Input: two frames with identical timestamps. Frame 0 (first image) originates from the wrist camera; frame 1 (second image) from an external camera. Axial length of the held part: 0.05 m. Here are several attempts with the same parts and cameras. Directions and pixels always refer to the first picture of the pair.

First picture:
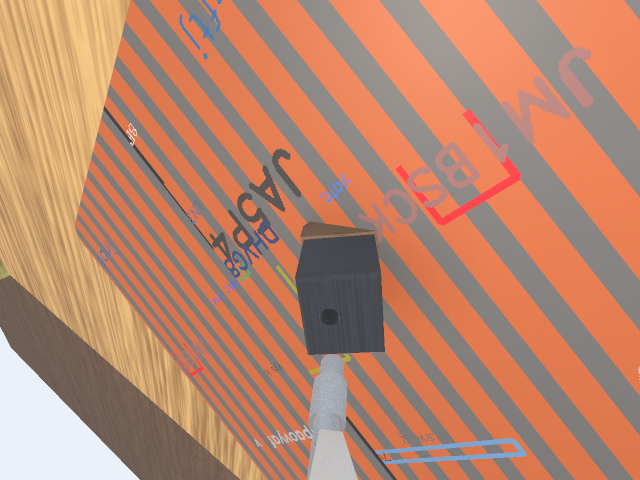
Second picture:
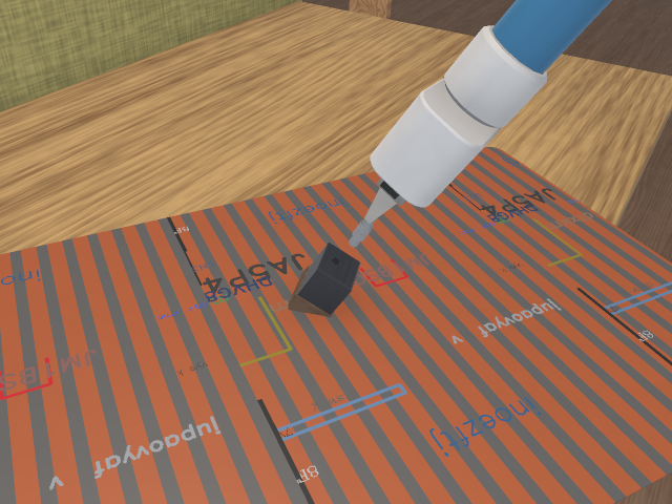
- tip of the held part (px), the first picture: (332, 361)

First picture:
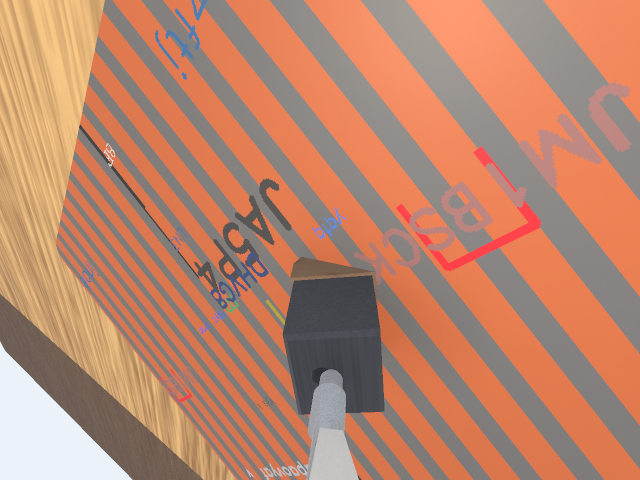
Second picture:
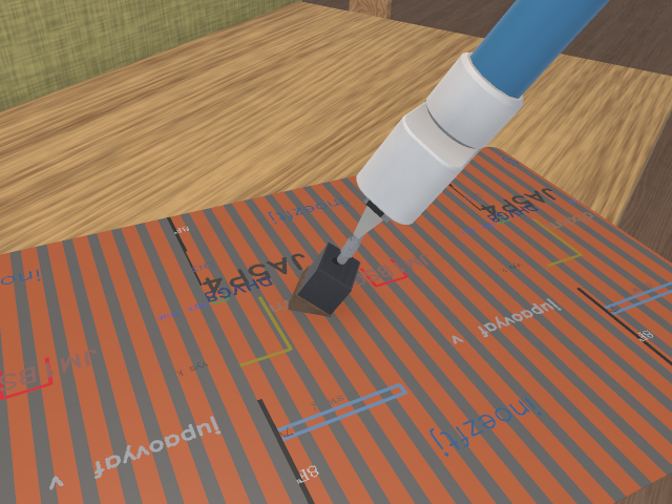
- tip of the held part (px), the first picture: (331, 377)

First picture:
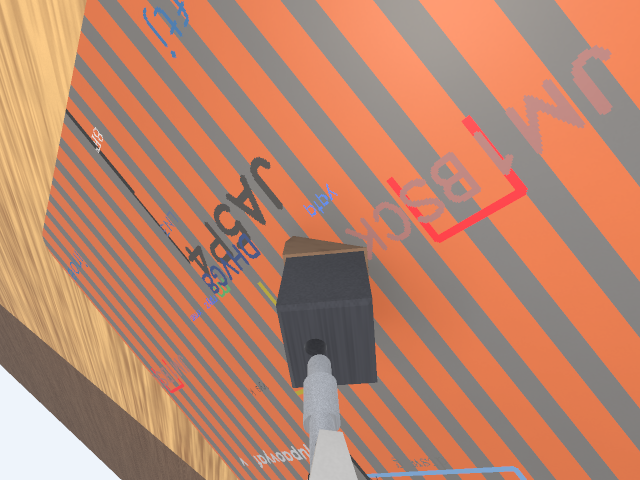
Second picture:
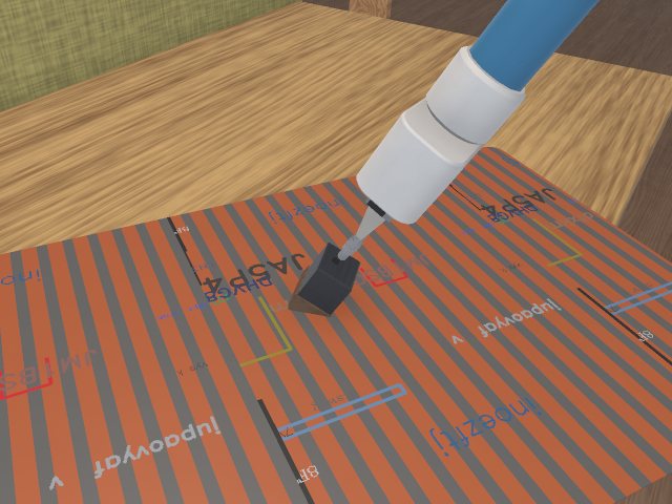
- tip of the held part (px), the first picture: (319, 361)

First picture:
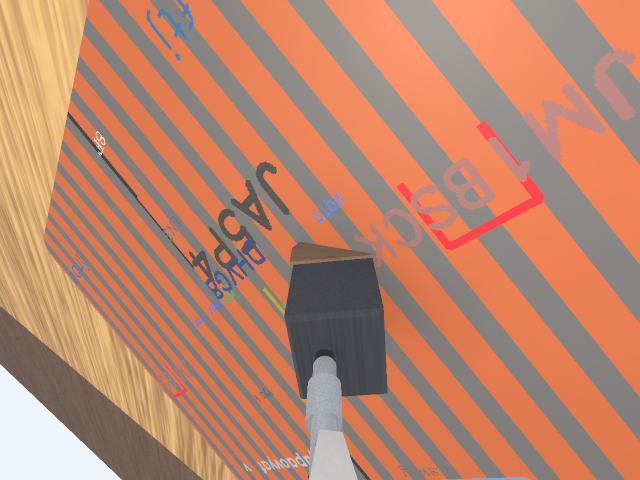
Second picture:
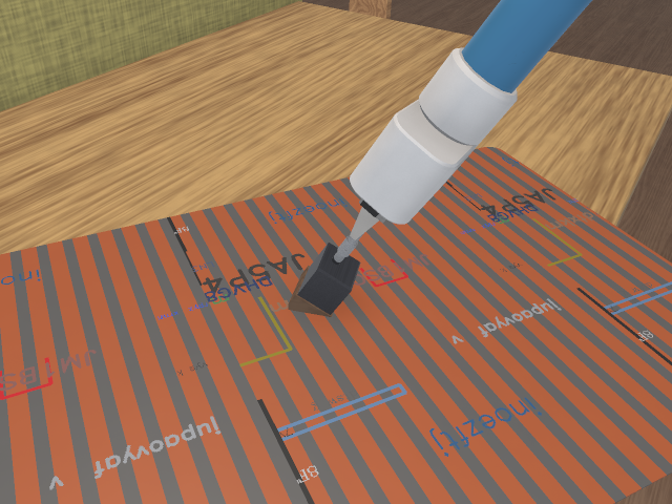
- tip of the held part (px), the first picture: (324, 363)
